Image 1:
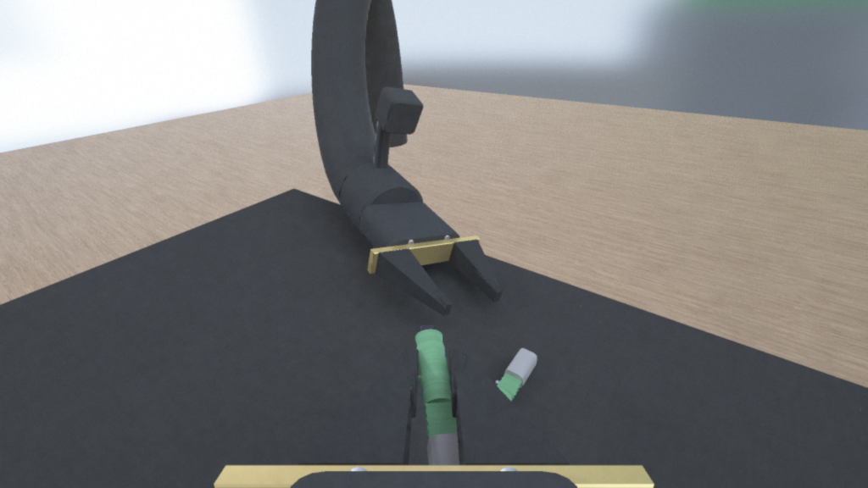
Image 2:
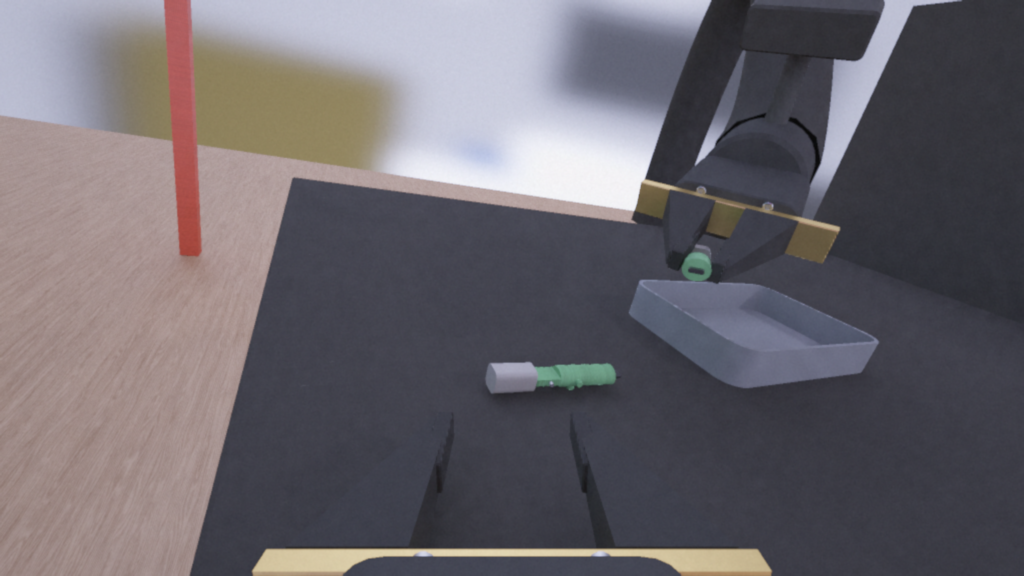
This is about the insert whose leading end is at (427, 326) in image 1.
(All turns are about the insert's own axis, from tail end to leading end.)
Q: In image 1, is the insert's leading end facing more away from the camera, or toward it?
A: Away
